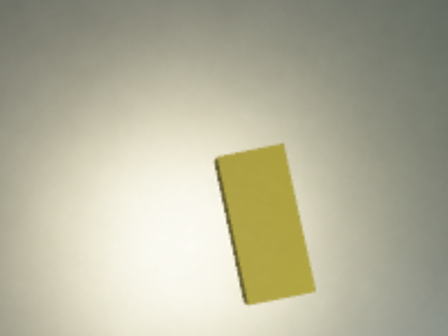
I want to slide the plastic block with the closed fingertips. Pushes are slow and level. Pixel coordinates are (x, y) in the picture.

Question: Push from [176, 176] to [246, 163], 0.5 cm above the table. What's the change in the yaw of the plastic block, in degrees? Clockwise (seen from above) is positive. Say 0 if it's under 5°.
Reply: 23
